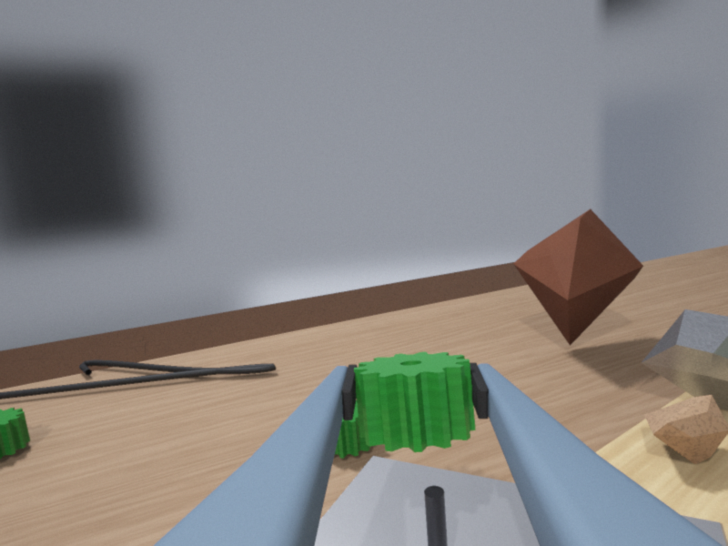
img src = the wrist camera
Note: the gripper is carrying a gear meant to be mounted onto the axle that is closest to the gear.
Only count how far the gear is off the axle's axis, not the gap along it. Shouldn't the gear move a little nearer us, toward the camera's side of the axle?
No
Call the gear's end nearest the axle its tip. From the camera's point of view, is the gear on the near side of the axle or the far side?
The near side.
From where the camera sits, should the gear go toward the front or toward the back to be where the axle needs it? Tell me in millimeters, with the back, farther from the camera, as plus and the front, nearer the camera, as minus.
+1.2 mm
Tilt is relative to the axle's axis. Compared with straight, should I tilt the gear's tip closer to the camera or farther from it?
Farther from the camera.
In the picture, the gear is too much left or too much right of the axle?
Too much left
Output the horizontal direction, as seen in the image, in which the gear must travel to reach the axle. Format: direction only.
right
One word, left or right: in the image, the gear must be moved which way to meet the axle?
right
